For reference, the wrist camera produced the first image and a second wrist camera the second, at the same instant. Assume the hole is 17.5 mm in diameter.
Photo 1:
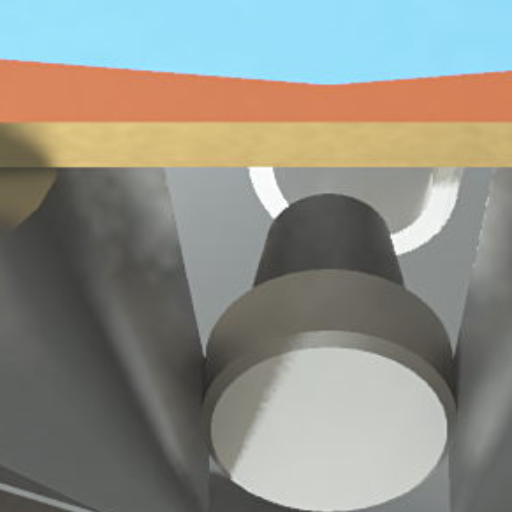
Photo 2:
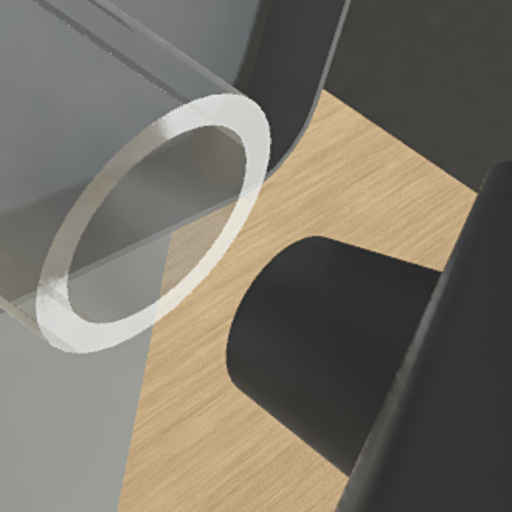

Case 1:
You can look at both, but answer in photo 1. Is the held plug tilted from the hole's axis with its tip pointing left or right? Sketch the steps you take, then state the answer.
Tip at (329, 243)
20 mm back along its center line: (329, 381)
If it were straight, that would be at (284, 377)
The difference has a component of 43.3 px right
At about 10.77 px/mm, that's 43.3 / 10.77 = 4.0 mm
Its back end leans asin(4.0 / 20) = 12° that way, so its tip points left
Answer: left
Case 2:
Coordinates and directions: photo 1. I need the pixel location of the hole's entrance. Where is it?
(352, 174)
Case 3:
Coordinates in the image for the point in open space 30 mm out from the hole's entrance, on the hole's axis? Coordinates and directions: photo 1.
(289, 362)
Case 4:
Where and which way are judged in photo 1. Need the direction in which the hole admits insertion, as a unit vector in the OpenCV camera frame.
[0.21, -0.71, 0.67]
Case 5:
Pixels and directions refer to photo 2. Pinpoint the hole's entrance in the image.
(161, 225)
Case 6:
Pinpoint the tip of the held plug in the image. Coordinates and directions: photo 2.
(288, 315)
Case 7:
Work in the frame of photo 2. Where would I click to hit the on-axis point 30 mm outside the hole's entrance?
(486, 455)
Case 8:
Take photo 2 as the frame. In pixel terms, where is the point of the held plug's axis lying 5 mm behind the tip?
(343, 343)
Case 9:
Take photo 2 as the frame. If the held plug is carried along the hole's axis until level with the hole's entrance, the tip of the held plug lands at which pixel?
(162, 225)
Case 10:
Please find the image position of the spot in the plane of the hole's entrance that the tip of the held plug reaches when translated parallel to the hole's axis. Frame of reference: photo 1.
(352, 174)
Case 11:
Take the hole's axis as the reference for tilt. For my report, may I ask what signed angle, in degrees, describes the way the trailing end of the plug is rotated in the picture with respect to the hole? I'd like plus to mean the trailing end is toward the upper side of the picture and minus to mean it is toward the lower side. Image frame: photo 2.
+7°
